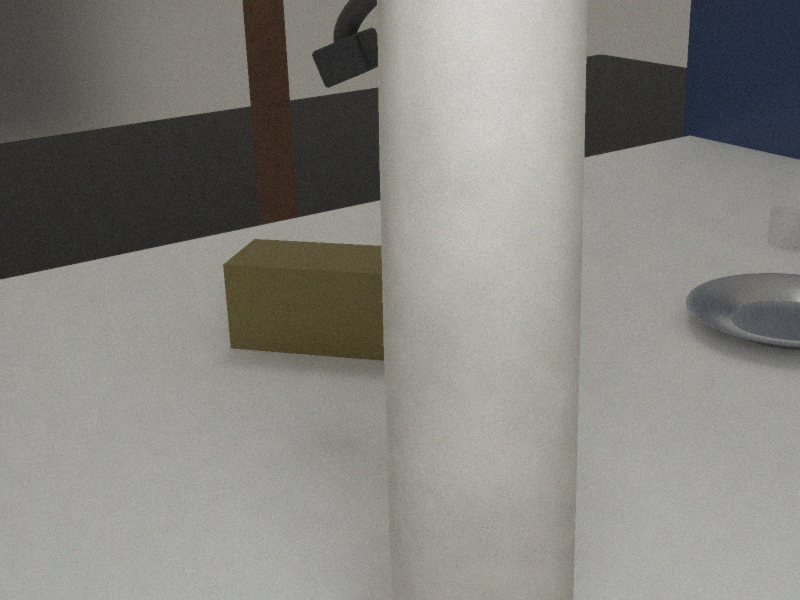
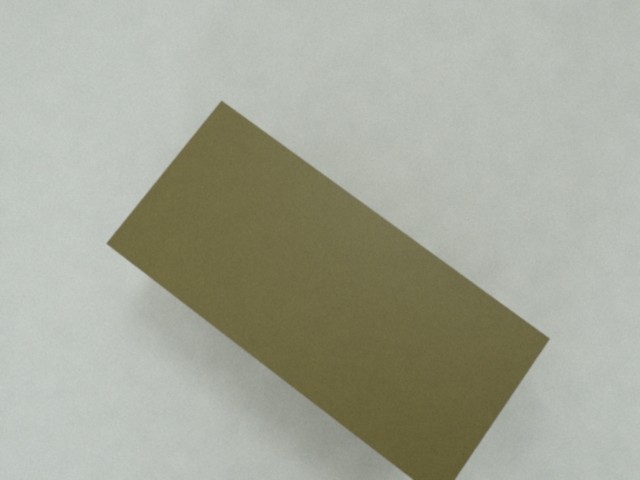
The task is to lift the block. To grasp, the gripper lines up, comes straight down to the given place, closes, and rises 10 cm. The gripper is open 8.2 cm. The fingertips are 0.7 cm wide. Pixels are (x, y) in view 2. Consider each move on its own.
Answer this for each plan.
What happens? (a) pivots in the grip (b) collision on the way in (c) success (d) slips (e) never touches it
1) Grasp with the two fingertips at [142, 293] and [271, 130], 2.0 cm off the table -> c
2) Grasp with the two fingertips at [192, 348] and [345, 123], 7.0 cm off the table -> e
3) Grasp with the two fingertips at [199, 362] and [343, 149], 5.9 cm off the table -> c
